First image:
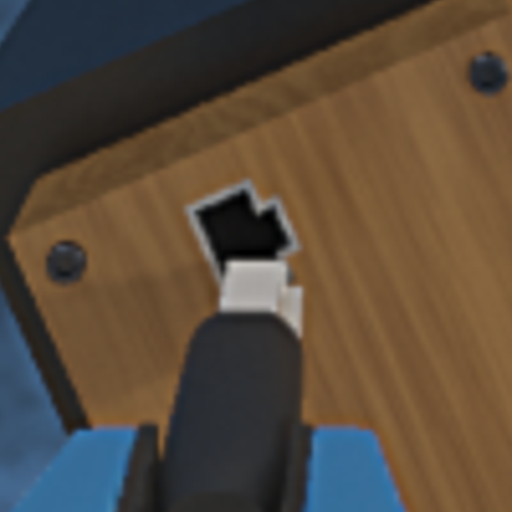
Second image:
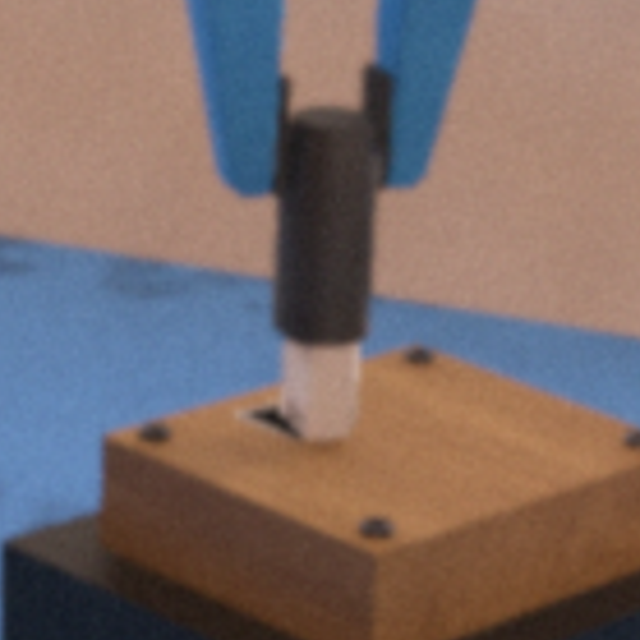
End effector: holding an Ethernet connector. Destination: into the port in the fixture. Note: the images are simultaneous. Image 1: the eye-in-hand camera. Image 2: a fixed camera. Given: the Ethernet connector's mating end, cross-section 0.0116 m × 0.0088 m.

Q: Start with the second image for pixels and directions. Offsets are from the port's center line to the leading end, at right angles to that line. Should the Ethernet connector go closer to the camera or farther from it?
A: Farther
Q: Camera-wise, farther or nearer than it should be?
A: Nearer
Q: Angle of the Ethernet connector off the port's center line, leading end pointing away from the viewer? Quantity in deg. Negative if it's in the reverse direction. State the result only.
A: 0
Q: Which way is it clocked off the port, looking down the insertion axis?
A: Clockwise
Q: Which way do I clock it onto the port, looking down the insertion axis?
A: Counterclockwise
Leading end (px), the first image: [256, 307]
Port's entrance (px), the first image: [240, 244]
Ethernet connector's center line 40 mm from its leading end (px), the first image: [222, 500]
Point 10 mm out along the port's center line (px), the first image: [232, 282]
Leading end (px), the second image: [314, 426]
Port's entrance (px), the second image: [284, 421]
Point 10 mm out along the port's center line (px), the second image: [287, 358]
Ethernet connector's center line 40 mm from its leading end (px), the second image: [328, 169]
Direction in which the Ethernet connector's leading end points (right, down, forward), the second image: [-0.06, 0.93, 0.35]
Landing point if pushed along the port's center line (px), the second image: [314, 436]
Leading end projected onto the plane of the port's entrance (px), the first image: [257, 301]
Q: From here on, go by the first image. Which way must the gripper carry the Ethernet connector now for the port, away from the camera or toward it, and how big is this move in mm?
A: Toward the camera, 6.5 mm.
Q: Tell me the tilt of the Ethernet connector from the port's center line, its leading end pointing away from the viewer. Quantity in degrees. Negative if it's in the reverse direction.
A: 0
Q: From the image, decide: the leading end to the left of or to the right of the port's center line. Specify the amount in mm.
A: Right, 3.4 mm
